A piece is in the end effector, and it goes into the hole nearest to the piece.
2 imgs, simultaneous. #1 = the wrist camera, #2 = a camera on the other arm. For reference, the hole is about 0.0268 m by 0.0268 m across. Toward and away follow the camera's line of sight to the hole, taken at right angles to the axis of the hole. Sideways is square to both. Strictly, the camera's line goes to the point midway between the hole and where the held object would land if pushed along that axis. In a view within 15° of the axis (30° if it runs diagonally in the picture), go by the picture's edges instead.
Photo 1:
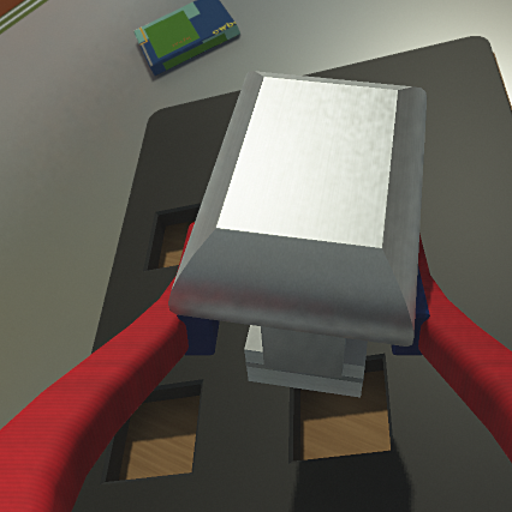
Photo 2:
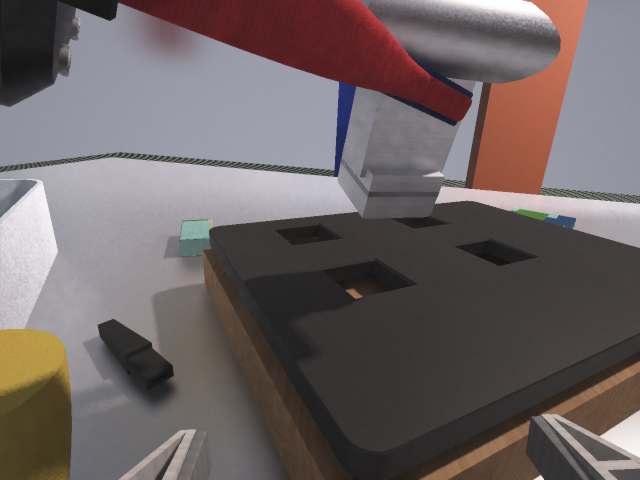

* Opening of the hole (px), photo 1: (338, 406)
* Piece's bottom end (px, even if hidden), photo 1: (312, 342)
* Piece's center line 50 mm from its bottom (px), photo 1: (314, 210)
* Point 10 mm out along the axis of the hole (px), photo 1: (329, 390)
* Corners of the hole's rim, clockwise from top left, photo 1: (293, 369), (382, 356), (390, 448), (291, 459)
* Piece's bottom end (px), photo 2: (380, 199)
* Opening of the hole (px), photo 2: (366, 275)
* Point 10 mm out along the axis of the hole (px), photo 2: (368, 252)
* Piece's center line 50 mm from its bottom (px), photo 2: (423, 51)
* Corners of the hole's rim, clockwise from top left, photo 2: (321, 267), (374, 258), (414, 283), (356, 296)
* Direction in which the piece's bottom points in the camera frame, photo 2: [-0.15, 0.81, 0.56]
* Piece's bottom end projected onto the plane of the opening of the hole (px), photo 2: (373, 275)
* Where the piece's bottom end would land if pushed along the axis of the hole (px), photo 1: (342, 397)

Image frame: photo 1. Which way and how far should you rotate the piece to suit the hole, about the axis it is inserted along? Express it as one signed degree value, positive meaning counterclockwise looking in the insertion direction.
+9°

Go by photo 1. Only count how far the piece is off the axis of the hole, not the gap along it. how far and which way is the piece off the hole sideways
2.2 mm right

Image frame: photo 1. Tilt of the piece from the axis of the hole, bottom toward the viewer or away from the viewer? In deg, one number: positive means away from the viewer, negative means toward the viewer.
8

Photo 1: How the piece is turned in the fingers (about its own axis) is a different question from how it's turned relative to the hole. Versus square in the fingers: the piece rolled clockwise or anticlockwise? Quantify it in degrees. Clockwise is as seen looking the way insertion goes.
Clockwise, 9 degrees

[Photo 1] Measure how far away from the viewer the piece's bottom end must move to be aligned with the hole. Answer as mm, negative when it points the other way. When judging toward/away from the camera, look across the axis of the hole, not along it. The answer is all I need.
-1.7

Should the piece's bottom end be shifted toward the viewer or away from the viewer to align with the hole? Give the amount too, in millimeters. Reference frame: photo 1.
Toward, 1.7 mm

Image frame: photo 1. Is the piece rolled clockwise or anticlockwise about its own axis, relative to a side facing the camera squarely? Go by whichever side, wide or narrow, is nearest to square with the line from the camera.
Clockwise

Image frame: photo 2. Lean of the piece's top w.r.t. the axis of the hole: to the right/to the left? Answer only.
Right

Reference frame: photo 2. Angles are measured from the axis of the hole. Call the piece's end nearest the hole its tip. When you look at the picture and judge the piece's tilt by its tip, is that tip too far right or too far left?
The tip is too far left.
